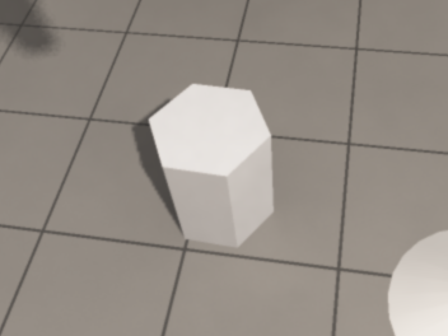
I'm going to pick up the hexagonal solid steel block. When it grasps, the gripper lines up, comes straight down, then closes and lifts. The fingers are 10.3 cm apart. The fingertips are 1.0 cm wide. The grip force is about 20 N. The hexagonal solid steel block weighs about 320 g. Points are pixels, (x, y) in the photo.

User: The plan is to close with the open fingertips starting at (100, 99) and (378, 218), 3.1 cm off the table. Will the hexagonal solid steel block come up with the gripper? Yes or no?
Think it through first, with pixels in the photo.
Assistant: Way in: clear.
The fingers overlap it by 1.3 cm from their tips.
Width at the pads: 3.5 cm
Once gripped, the pads press on it about 5° from head-on.
Weight: about 320 g
Center of mass: (216, 169), 0.2 cm horizontally from the middle of where it's gripped
The pads can hold that.
Answer: Yes
